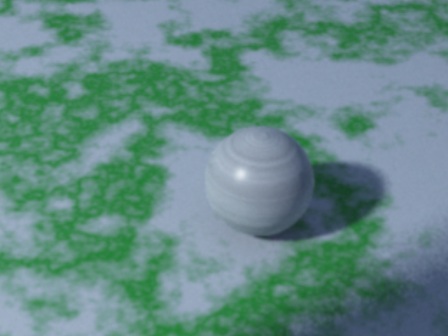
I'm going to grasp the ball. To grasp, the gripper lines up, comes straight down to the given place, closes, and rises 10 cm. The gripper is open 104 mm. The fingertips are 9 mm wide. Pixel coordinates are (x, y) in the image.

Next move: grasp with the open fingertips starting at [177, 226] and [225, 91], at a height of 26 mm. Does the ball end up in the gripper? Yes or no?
No
